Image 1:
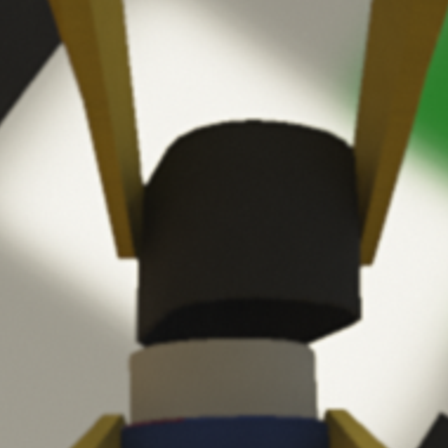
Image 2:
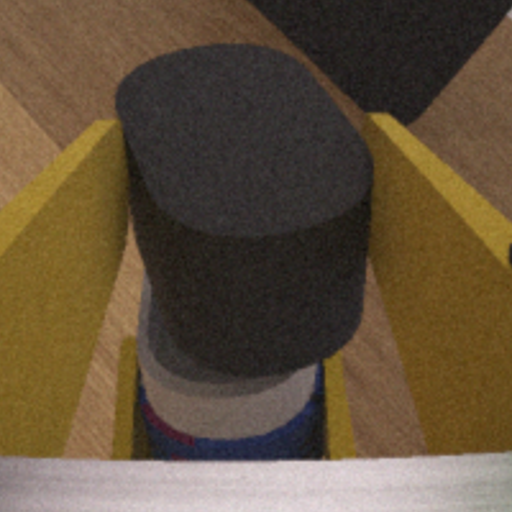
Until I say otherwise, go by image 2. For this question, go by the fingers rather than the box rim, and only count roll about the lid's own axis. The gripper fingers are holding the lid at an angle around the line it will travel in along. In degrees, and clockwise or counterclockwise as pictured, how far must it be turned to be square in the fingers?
18 degrees, clockwise
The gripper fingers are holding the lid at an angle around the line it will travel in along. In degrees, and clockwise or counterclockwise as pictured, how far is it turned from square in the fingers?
18 degrees, counterclockwise
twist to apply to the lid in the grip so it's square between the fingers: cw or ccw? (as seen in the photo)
cw
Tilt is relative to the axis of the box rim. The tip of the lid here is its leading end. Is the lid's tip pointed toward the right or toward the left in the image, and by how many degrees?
Toward the left, 2°
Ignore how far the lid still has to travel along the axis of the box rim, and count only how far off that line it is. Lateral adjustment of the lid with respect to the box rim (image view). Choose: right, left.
Left
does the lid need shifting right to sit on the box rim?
no
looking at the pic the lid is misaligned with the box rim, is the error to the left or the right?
to the right
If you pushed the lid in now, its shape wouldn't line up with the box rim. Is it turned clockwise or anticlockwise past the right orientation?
It's turned anticlockwise past it.
